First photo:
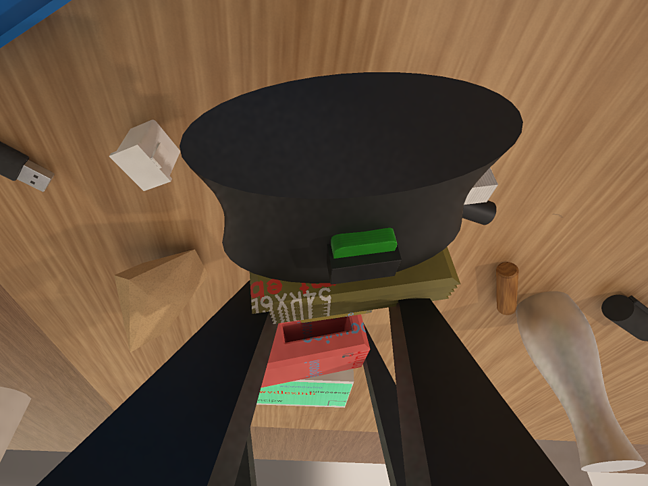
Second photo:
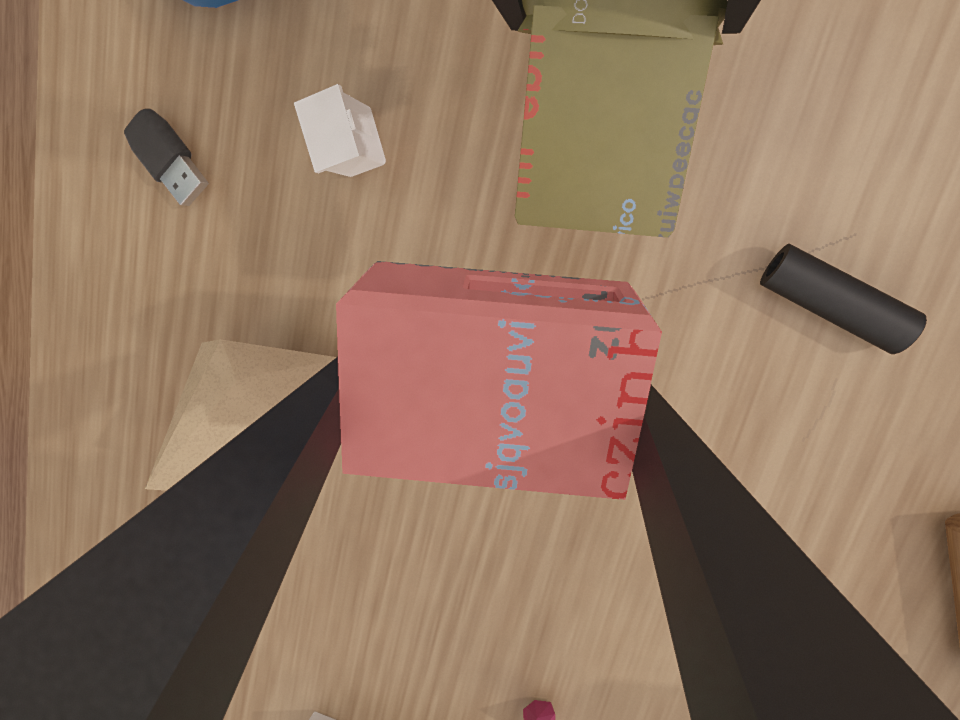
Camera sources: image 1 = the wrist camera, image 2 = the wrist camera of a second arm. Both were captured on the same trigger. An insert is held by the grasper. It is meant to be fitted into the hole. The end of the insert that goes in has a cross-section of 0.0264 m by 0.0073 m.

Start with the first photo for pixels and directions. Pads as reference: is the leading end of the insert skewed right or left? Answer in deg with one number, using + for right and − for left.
-1
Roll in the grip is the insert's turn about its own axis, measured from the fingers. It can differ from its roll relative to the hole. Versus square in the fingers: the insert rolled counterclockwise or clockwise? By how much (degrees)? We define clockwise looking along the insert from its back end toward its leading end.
14° counterclockwise
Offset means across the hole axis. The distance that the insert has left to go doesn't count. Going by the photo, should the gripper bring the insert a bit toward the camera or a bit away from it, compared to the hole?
A bit toward the camera, 3.6 mm.
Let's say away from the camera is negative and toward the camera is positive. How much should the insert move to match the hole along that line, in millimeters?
+3.6 mm
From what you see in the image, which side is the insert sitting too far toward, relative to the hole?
The right
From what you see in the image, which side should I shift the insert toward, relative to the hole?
The left
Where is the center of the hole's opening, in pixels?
[317, 326]
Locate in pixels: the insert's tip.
[334, 308]
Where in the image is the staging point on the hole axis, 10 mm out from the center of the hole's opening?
[317, 318]
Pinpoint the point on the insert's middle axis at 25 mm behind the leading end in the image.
[338, 281]
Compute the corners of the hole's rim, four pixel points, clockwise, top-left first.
[281, 323], [348, 310], [352, 329], [284, 342]
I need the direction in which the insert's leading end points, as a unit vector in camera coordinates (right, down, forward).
[-0.02, 0.49, 0.87]
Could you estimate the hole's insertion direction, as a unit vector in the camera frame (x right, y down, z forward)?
[-0.02, 0.50, 0.87]
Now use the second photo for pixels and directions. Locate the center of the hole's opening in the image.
[543, 287]
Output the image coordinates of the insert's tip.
[591, 227]
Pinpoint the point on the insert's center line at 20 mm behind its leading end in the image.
[609, 99]
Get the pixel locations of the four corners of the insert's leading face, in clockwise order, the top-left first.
[519, 217], [660, 229], [668, 237], [517, 224]
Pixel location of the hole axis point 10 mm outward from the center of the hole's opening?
[550, 231]
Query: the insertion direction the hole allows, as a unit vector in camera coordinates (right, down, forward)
[-0.07, 0.91, 0.41]
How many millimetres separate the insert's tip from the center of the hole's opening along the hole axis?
10.9 mm
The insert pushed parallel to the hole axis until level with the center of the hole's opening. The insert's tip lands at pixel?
[581, 288]
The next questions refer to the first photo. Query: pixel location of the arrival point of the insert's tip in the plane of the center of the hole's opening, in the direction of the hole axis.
[333, 318]
